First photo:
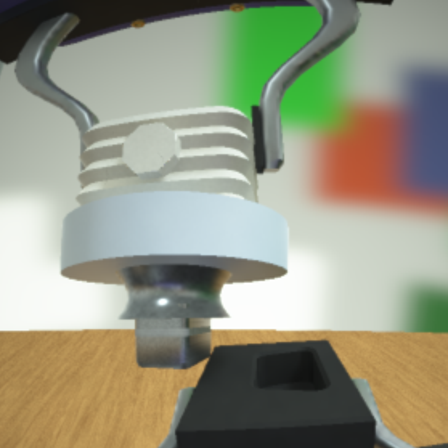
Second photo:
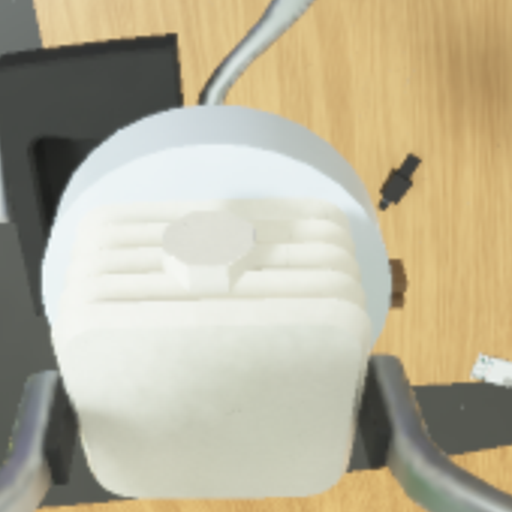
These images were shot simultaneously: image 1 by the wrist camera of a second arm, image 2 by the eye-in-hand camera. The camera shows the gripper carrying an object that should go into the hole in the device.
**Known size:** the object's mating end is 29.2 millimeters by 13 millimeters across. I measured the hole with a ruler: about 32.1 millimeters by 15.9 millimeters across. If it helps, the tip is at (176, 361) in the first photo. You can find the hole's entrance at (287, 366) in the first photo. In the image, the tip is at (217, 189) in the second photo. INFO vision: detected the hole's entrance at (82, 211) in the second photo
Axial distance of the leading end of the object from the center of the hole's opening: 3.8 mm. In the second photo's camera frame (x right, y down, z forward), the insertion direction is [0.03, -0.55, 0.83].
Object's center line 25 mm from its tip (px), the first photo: (175, 258)
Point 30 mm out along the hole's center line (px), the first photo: (280, 243)
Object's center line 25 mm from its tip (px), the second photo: (216, 276)
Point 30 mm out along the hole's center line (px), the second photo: (59, 286)
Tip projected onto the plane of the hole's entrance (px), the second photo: (216, 182)
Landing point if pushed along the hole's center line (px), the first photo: (178, 376)

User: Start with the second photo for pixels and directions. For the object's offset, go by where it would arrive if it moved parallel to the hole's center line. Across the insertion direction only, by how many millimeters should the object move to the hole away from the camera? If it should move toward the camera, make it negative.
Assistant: +9.4 mm

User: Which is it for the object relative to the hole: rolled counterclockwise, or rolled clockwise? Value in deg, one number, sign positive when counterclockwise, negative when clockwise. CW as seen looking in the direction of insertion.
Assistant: -1

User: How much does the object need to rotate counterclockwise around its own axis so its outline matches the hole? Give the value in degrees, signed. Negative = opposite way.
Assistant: 1

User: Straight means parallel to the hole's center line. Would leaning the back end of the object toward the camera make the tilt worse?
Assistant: No

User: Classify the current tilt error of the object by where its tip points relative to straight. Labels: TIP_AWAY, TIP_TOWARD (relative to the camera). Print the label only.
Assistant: TIP_TOWARD

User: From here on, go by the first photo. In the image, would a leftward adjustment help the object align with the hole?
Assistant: No
